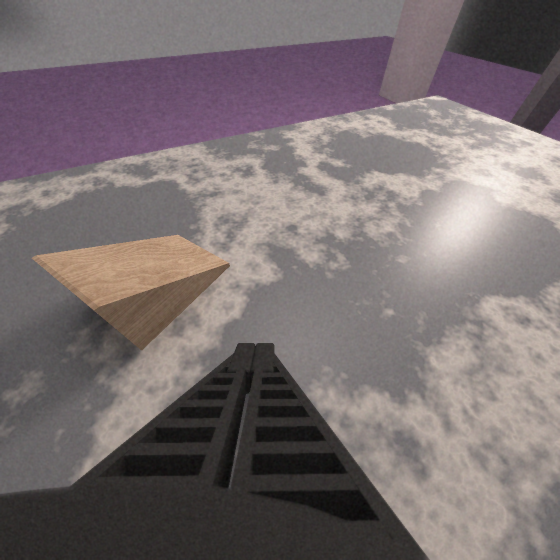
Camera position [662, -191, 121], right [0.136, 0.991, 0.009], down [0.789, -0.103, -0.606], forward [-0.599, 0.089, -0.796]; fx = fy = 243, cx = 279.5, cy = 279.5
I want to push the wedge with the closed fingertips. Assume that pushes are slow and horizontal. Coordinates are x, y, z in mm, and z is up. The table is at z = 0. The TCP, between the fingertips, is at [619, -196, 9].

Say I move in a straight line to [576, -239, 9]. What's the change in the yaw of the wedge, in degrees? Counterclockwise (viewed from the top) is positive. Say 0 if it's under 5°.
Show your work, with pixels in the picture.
The push goes from [255, 352] to [174, 287].
In the picture, it goes mostly left.
The center of mass is at [139, 281]. Projected to the push's height, it's at [143, 286].
The push's line passes above the center of mass.
Pushing left, above the center of mass, turns it counterclockwise.
Answer: 11

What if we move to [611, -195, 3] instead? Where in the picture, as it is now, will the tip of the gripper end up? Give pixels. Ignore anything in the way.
[257, 341]

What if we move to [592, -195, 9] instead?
[254, 302]

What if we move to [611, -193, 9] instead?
[261, 335]

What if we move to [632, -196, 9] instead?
[258, 381]
